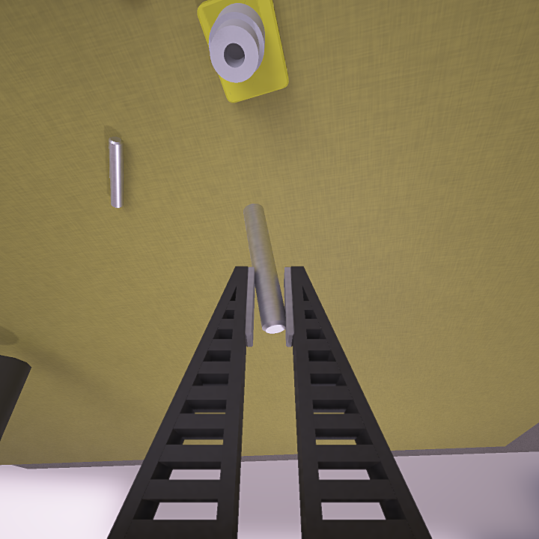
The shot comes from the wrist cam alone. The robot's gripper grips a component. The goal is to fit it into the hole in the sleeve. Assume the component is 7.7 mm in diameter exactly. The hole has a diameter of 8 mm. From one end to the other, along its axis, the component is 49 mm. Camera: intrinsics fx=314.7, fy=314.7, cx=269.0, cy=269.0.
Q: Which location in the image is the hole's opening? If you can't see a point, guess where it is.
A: (234, 55)
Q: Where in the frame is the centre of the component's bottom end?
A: (253, 209)
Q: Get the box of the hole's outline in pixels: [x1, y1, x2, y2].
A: [223, 43, 244, 67]
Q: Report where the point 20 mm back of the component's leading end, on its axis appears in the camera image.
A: (260, 251)
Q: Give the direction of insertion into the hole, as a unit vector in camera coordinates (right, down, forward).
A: [0.01, -0.75, 0.67]
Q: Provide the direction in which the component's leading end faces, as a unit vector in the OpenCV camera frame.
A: [-0.16, -0.82, 0.55]
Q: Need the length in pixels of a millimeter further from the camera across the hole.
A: 3.0
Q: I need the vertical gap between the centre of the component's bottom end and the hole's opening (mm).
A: 45.1
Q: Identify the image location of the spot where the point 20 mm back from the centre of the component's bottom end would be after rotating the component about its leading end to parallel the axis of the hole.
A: (250, 246)
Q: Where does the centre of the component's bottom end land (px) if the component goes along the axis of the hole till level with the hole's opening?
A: (257, 150)
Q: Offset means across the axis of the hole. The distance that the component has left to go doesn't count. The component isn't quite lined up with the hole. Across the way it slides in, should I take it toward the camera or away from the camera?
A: toward
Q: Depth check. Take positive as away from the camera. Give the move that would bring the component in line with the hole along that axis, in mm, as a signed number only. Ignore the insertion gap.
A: -35.7
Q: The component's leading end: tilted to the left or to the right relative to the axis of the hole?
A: Left
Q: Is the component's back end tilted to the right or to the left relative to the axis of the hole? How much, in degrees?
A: 11° right
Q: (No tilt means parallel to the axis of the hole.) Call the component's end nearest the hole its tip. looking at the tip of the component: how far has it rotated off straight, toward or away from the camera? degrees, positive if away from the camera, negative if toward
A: -6°
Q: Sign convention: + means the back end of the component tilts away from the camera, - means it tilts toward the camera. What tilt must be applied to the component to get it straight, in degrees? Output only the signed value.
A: -6
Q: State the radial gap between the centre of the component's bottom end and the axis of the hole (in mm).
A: 38.7
